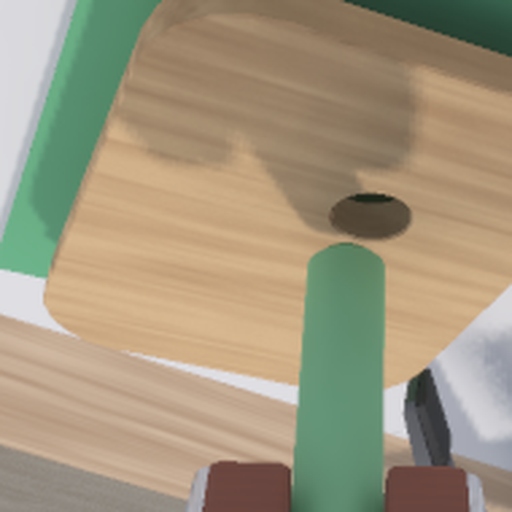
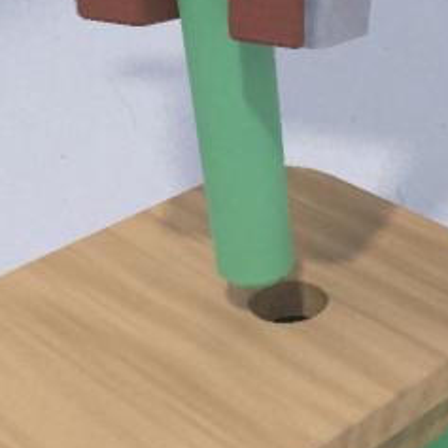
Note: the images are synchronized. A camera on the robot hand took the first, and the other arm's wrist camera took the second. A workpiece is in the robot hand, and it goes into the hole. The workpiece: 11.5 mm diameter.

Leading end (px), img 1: (346,258)
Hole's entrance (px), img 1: (371,218)
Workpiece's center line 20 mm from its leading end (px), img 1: (341,382)
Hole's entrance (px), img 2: (288,299)
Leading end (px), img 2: (256,274)
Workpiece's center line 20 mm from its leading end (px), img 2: (241,145)
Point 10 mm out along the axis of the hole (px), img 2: (282,242)
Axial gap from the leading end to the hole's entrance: 5.4 mm
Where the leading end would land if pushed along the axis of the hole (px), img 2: (260,305)
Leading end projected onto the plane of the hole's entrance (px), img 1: (348,228)
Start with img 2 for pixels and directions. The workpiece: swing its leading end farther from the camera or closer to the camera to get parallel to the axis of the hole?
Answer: Farther
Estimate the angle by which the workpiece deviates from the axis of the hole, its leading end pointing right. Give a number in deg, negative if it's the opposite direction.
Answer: -1
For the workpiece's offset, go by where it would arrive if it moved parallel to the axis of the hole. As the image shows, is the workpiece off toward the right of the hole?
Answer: No
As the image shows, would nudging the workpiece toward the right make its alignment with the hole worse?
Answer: No
